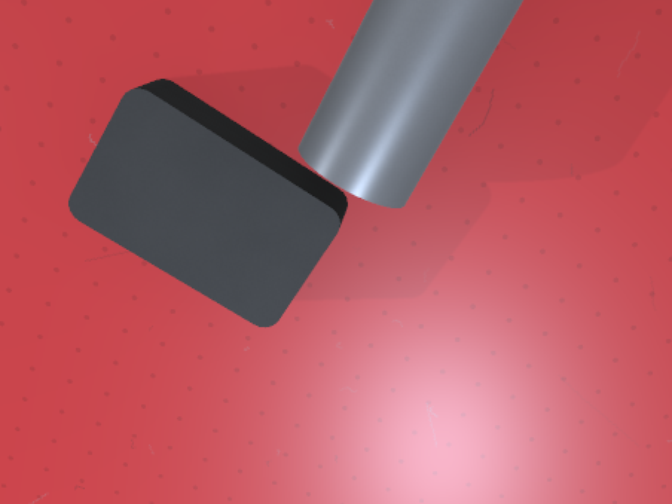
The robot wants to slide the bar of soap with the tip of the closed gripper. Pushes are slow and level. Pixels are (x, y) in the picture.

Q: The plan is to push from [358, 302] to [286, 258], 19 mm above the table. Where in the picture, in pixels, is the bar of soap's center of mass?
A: [214, 204]

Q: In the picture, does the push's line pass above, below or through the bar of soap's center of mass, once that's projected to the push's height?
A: Through it

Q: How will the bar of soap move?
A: It slides along with almost no turn.
